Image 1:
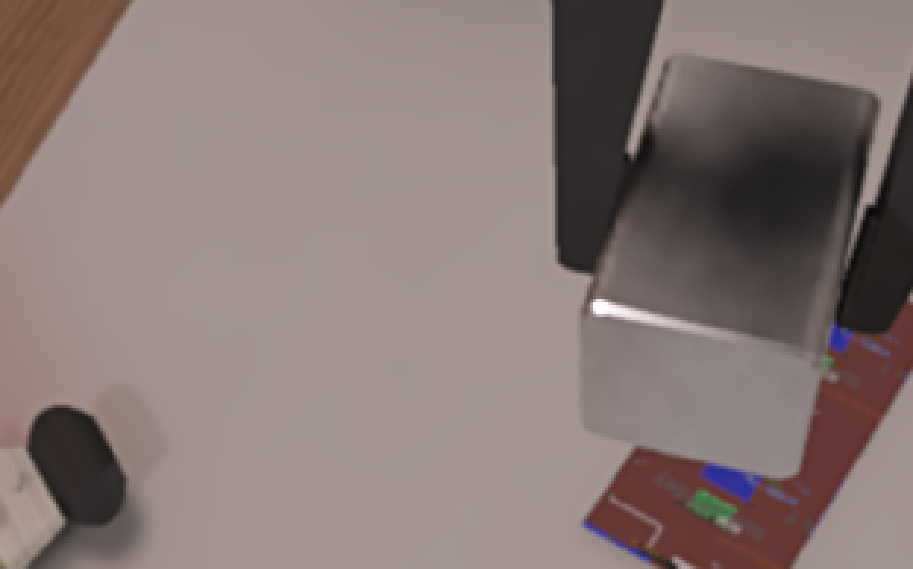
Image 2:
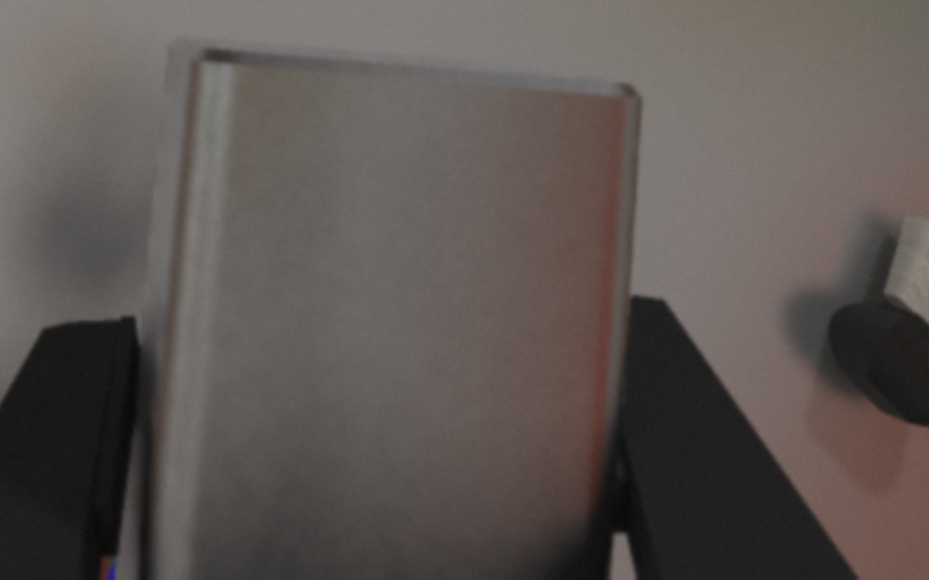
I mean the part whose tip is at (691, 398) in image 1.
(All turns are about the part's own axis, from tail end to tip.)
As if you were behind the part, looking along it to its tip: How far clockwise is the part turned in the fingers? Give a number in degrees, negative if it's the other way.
10
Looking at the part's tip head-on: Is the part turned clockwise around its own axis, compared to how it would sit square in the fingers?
No
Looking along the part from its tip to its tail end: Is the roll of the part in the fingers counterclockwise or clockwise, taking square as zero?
Counterclockwise
